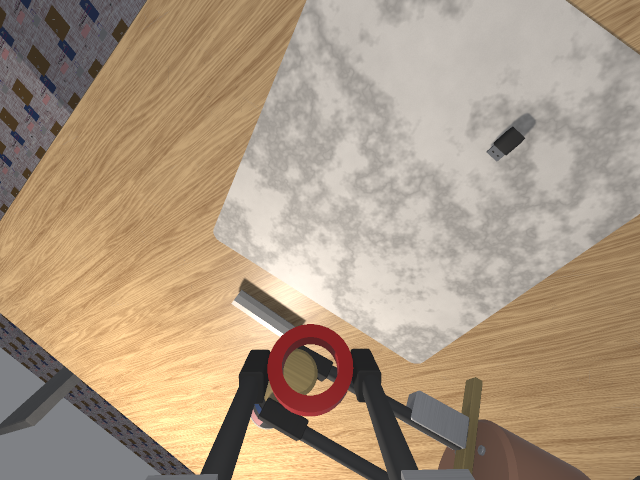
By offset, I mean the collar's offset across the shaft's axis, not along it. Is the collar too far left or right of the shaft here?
right
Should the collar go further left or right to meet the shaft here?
left
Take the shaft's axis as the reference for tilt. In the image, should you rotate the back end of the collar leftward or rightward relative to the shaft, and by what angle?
Rightward, 12°
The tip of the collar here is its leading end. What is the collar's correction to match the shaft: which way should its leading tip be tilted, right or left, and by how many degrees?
Left, 12 degrees
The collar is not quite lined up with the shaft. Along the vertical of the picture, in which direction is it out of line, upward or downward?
Downward
